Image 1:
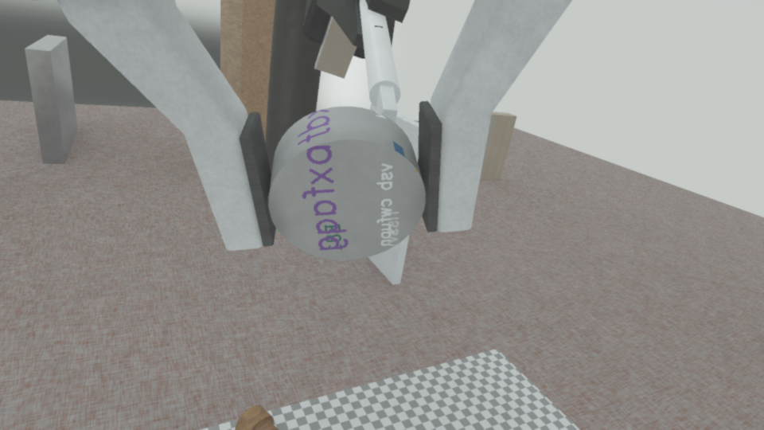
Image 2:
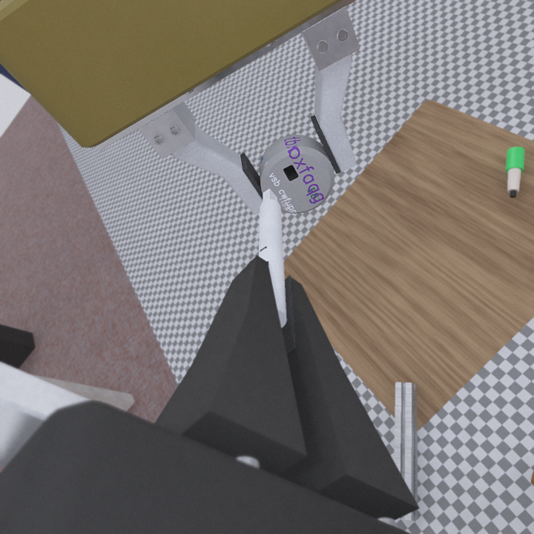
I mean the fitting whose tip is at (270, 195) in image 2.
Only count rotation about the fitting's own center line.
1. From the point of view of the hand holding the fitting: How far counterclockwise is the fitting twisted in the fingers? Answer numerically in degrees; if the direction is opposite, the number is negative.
-13

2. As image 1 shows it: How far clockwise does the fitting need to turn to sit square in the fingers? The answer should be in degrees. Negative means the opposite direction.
+13

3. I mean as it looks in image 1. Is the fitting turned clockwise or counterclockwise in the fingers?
counterclockwise

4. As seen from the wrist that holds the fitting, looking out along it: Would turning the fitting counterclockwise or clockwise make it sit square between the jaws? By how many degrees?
13° counterclockwise
